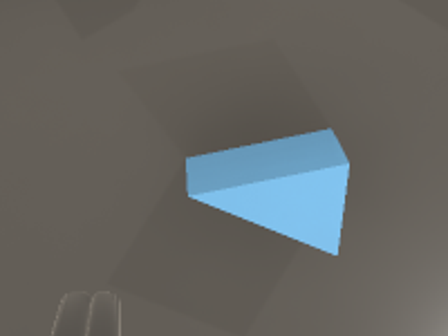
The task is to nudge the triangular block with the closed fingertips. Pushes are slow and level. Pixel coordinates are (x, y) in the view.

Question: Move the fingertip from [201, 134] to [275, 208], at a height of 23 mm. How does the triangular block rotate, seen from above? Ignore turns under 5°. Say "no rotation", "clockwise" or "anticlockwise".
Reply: anticlockwise
